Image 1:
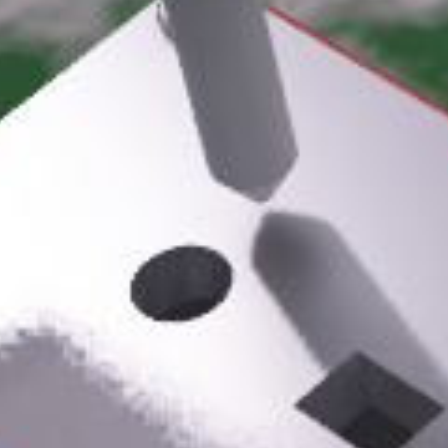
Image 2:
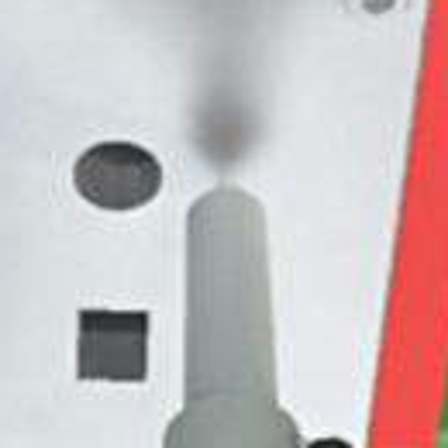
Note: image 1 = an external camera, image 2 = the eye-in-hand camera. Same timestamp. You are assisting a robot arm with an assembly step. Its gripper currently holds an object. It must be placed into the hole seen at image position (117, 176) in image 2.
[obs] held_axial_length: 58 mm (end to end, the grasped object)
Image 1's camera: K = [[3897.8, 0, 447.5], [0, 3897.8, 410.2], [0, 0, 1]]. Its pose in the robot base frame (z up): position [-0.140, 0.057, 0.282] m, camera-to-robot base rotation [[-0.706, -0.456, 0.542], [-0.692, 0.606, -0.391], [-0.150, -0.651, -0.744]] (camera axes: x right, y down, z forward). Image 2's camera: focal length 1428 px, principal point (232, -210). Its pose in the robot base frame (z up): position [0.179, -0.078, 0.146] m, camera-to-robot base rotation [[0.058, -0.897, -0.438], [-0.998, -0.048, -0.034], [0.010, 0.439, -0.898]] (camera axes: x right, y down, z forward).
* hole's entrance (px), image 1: (181, 283)
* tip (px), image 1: (262, 195)
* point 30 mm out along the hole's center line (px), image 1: (111, 47)
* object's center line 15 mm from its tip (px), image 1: (232, 78)
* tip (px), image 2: (225, 186)
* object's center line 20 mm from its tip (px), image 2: (229, 335)
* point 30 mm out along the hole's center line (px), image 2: (95, 411)
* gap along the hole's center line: 1.6 mm
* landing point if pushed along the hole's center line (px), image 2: (225, 176)
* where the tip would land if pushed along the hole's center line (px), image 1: (265, 207)
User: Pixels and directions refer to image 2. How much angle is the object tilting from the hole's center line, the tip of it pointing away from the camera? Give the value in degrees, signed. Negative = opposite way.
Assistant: 0
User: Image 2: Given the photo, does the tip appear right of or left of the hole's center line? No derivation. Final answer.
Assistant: right
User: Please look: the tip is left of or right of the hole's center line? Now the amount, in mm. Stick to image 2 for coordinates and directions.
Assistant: 11.4 mm right
